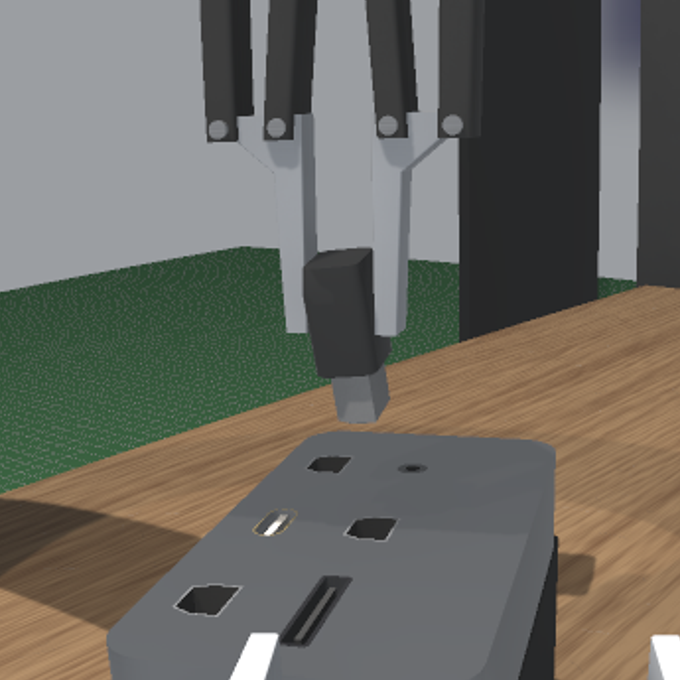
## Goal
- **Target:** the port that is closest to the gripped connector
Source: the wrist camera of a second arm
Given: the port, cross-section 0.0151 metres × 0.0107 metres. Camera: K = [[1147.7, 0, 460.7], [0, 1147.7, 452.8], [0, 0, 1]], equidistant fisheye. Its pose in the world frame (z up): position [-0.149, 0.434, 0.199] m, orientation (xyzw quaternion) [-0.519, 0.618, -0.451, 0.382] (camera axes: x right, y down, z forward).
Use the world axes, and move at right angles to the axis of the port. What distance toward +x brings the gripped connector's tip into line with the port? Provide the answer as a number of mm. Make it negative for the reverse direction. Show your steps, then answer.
Move to the right ≈ 1.0 mm, along [-0.08, -1.00, 0.00]
Move further from the camera ≈ -6.5 mm, along [1.00, -0.08, 0.00]
x: 1.0 × -0.08 + -6.5 × 1.0 = -6.6 mm
So: -6.6
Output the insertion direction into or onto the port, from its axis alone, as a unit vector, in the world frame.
[0.00, 0.00, -1.00]
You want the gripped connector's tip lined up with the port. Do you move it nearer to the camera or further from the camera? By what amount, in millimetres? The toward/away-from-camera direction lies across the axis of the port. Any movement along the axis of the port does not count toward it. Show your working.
Tip at (363, 412), port at (371, 528)
Gap along the axis ≈ 28.9 mm
Pushed straight in, it lands at (367, 519)
Its miss has a component of 9.0 px further from the camera
Scale that way ≈ 1.39 px/mm
Offset = 9.0 / 1.39 = 6.5 mm
So: 6.5 mm nearer
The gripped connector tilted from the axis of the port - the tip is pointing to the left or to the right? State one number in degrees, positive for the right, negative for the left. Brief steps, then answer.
Tip at (363, 412)
30 mm back along its center line: (344, 299)
If it were straight, that would be at (360, 295)
The difference has a component of 16.0 px to the left
At about 4.07 px/mm, that's 16.0 / 4.07 = 3.9 mm
Its tail end leans asin(3.9 / 30) = 7° that way, so its tip points to the right
So: 7
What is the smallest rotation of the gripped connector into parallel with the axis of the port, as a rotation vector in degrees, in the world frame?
[8, 5, 0]
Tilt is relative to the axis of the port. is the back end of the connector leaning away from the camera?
no
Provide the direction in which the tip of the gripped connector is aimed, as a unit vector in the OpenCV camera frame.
[0.13, 0.90, 0.41]
